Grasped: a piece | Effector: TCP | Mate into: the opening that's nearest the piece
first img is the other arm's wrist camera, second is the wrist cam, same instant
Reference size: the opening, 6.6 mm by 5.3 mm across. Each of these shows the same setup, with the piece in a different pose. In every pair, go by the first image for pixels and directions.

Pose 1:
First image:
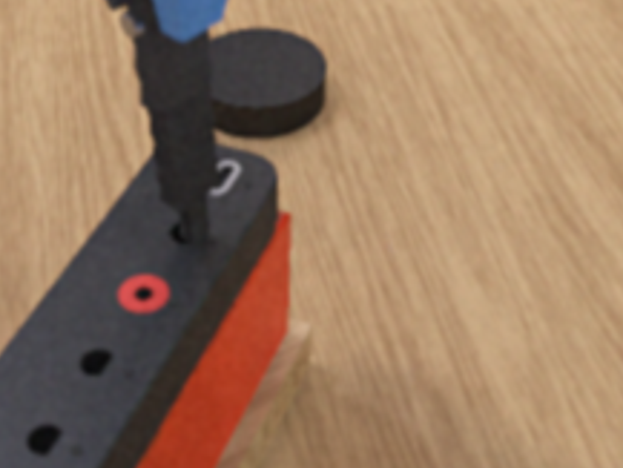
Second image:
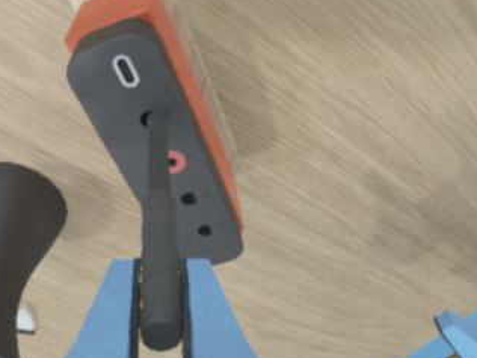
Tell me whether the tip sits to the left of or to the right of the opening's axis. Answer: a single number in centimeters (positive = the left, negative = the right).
-0.2
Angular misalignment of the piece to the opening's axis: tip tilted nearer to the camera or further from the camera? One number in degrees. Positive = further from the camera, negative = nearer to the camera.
3.0
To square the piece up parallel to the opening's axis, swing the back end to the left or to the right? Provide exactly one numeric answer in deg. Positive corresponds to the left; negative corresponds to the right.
-2.5
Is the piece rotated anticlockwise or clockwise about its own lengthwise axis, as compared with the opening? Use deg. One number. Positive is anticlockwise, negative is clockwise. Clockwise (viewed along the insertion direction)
-22.2
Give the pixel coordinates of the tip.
x=196, y=234
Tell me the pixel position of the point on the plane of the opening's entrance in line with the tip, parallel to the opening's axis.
x=196, y=235
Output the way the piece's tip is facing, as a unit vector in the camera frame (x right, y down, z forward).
[0.08, 0.64, 0.76]
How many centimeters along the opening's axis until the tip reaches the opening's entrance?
0.0 cm

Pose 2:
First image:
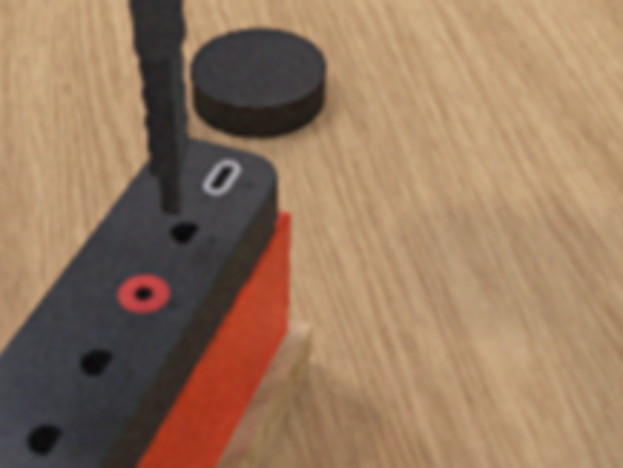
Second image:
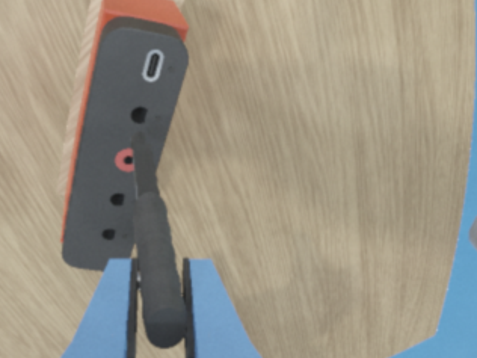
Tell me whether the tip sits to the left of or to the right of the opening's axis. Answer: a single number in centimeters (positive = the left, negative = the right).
0.2
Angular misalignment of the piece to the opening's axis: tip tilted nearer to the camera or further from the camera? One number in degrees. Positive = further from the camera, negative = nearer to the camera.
0.0
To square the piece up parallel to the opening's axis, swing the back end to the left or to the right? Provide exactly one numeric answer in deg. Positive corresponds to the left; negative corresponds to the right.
0.0
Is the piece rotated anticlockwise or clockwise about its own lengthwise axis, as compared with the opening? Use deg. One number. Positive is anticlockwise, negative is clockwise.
15.2
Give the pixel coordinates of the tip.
x=174, y=206
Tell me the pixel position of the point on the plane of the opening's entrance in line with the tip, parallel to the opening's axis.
x=177, y=242
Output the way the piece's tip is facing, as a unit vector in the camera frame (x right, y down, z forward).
[0.04, 0.69, 0.73]
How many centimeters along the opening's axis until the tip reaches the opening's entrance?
1.0 cm
